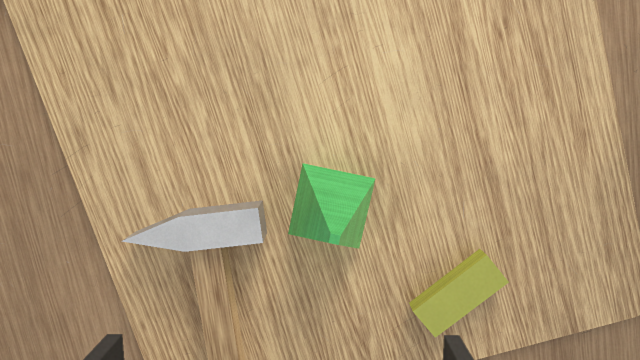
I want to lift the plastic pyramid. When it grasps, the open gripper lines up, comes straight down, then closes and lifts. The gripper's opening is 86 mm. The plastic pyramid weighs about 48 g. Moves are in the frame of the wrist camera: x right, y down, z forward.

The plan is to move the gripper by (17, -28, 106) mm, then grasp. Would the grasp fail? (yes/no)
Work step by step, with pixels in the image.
Open fingertips: (248, 215) and (417, 215)
Their height above the table: 49 mm
Way in: clear.
The fingers overlap it by 20 mm from their tips.
Width at the pads: 16 mm
Once gripped, the pads press on it about 20° from head-on.
Weight: about 48 g
Center of mass: (332, 213), 5 mm horizontally from the middle of where it's gripped
The pads can hold that.
Answer: no
